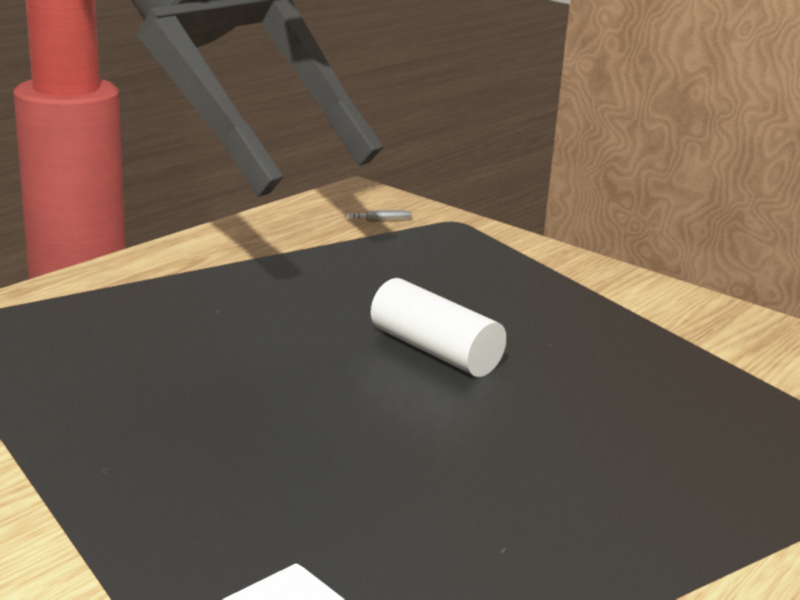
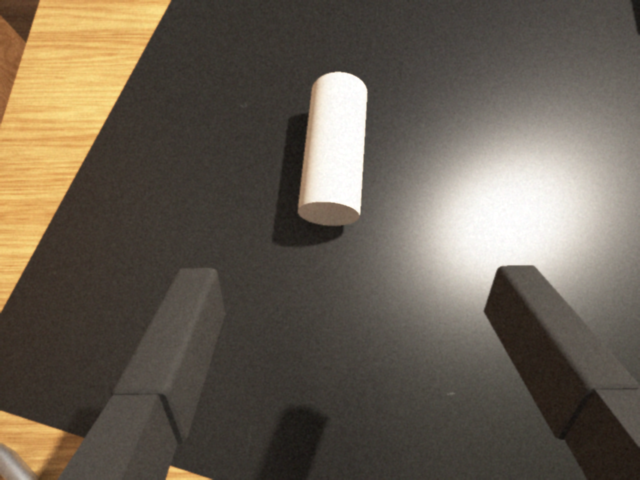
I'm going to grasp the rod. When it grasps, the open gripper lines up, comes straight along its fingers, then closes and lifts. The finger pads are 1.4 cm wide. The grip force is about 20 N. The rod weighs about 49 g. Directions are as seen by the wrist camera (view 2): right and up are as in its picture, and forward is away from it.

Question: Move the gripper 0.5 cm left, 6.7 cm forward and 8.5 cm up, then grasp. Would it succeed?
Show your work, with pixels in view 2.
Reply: Open fingertips: (251, 86) and (410, 85)
Their height above the table: 4.6 cm
Way in: clear.
Between the pads: nothing. They close 1.3 cm to the side of it.
Answer: No
